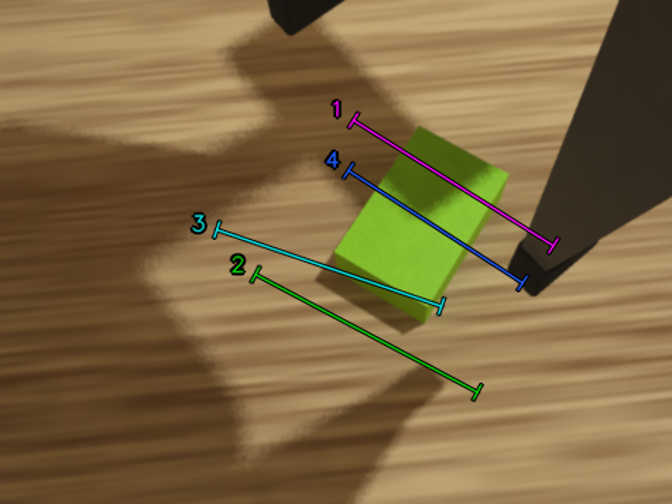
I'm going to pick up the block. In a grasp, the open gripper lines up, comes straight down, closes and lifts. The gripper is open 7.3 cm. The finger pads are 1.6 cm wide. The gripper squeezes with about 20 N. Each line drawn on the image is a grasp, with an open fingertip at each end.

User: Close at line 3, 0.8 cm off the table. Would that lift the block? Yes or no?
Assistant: No
